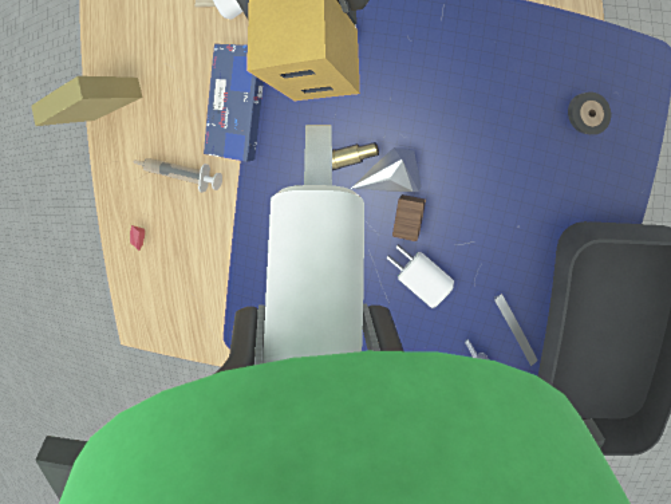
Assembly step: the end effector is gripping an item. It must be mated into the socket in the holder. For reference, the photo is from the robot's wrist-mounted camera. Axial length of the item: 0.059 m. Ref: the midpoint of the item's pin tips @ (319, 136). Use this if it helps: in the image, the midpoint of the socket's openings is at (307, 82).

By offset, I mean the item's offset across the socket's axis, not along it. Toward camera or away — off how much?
10 mm away from the camera.

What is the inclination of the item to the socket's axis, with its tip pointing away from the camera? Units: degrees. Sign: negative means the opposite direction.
13

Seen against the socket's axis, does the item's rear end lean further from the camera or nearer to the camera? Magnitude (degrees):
13 degrees nearer

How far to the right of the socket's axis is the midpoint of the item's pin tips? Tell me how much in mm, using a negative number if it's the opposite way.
3

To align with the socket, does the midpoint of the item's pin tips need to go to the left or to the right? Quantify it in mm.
3 mm left

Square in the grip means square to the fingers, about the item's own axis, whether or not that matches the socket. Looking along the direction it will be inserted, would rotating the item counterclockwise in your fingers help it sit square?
No

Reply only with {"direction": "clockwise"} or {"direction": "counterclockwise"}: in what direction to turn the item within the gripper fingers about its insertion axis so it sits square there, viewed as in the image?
{"direction": "clockwise"}

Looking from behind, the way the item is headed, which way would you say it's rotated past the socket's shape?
Clockwise.

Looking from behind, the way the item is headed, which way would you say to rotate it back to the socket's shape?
Counterclockwise.
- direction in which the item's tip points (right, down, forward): [0.05, -0.98, 0.21]
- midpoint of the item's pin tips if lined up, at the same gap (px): (308, 127)
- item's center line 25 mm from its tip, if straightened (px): (320, 232)
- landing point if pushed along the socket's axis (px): (319, 95)
